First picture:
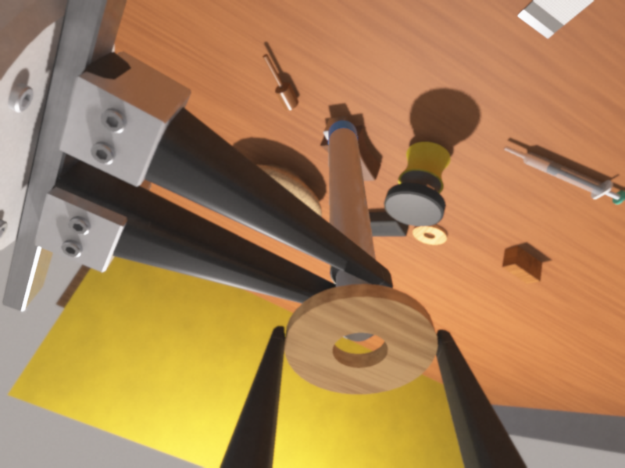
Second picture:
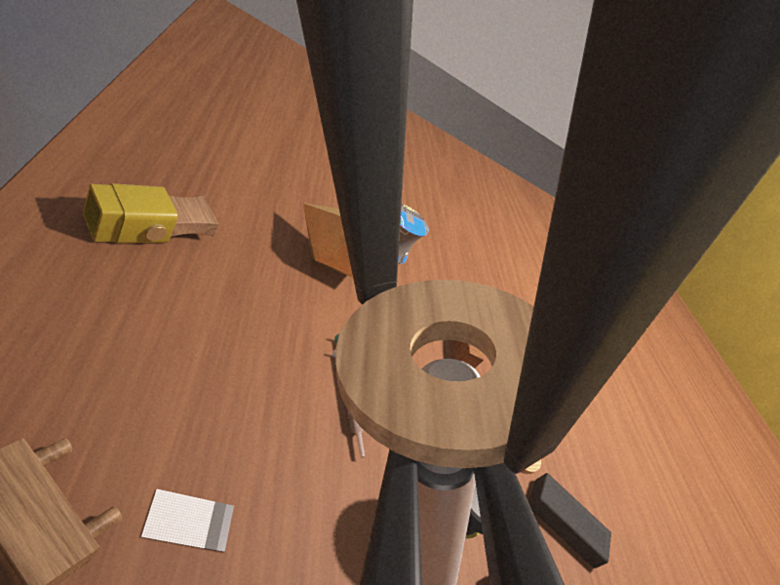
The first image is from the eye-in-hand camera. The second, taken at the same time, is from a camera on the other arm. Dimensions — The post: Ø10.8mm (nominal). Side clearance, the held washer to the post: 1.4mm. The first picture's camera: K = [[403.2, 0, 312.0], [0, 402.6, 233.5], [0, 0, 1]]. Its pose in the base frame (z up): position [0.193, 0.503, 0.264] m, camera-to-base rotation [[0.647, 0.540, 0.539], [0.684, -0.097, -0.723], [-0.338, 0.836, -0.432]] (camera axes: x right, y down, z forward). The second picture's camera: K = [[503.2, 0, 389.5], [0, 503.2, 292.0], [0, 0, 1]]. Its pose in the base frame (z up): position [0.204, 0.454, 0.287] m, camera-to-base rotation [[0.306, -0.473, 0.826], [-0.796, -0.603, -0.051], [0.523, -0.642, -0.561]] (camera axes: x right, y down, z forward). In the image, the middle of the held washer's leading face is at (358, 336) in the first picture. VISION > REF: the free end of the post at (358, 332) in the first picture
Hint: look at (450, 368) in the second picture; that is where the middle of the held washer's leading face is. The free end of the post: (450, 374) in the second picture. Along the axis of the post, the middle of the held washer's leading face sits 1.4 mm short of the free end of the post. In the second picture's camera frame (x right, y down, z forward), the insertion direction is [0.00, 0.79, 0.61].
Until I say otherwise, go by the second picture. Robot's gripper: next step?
It's lined up and straight, so push it straight on.
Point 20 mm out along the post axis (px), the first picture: (364, 405)
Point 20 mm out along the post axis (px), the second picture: (460, 275)
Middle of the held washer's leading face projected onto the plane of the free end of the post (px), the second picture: (450, 374)
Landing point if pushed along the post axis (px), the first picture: (358, 332)

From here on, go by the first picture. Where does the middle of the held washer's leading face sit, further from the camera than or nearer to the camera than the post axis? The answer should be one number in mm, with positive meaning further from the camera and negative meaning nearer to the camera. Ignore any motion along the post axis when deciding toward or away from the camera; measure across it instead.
0
